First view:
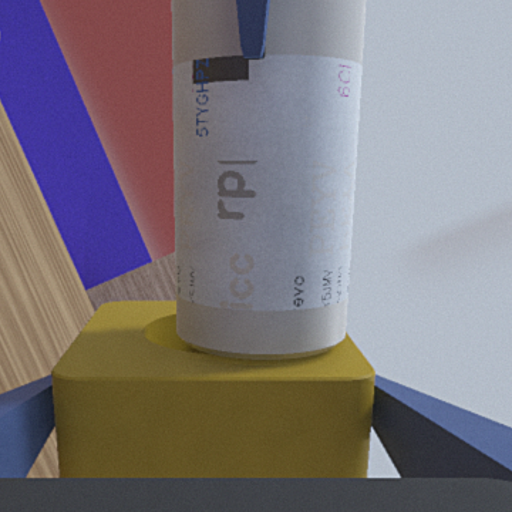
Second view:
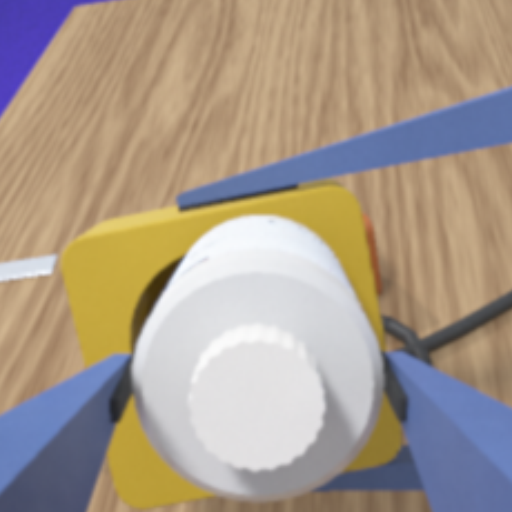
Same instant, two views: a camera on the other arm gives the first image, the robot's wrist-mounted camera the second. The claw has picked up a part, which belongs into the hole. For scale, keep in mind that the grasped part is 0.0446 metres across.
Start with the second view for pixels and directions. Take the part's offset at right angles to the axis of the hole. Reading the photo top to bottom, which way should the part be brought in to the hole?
Toward the bottom

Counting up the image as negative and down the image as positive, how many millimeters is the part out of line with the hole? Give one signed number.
-10.3 mm

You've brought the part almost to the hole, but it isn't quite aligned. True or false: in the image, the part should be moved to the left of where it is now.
True
